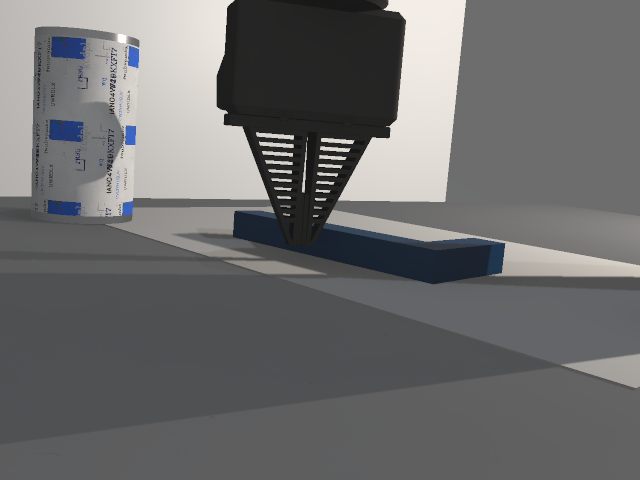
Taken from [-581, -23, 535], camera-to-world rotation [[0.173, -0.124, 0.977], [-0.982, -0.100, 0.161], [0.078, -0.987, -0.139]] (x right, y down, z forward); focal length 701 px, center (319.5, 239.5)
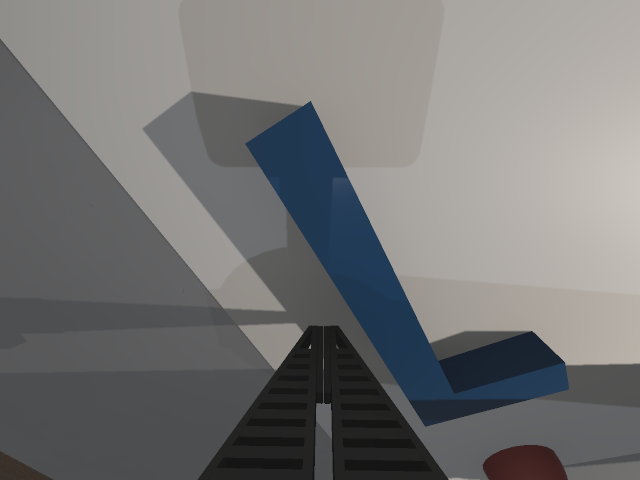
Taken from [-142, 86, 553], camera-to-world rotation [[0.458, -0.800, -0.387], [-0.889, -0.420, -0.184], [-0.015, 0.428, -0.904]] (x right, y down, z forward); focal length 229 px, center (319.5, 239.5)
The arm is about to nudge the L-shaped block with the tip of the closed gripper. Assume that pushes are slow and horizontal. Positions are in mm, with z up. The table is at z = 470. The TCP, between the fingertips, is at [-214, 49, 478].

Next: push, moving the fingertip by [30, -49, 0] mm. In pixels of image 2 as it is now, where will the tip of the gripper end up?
[454, 325]

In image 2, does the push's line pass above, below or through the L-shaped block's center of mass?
Through it

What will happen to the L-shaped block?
It slides along with almost no turn.
